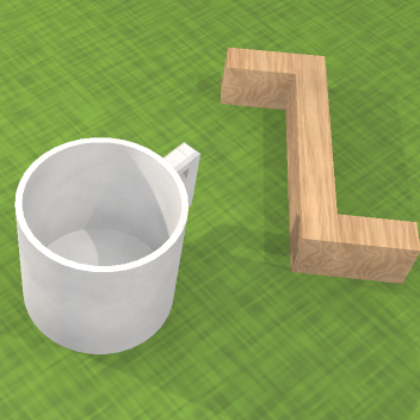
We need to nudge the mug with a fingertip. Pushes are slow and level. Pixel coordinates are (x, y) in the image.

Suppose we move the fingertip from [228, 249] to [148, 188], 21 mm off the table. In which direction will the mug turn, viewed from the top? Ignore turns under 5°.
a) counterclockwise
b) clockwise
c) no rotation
a
